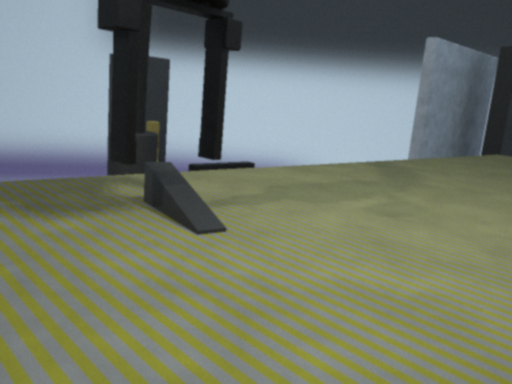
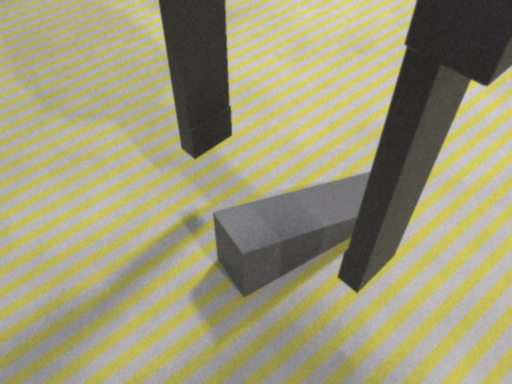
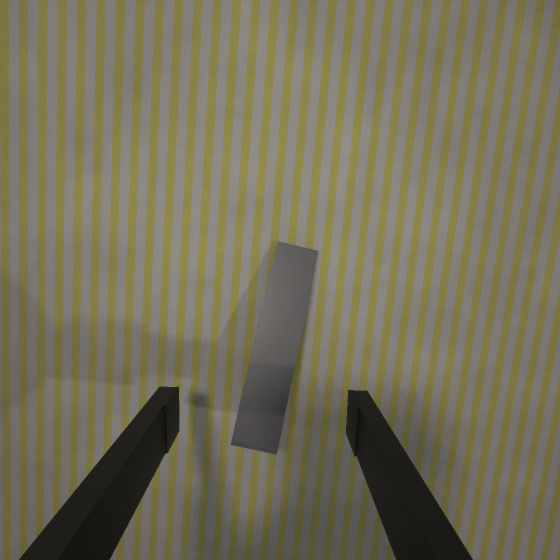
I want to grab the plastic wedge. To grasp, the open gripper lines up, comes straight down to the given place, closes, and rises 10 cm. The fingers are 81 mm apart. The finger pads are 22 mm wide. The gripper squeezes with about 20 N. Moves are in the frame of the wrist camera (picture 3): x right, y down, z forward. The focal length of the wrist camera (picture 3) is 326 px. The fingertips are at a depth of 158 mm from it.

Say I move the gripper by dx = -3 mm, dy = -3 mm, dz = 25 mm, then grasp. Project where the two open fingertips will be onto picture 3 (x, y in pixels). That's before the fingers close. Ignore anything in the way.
[187, 385] and [332, 388]

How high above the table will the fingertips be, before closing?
17 mm

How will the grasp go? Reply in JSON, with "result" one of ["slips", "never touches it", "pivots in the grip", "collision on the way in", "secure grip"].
{"result": "secure grip"}

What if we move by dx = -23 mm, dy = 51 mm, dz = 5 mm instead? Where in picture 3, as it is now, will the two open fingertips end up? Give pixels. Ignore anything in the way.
[136, 508] and [299, 510]
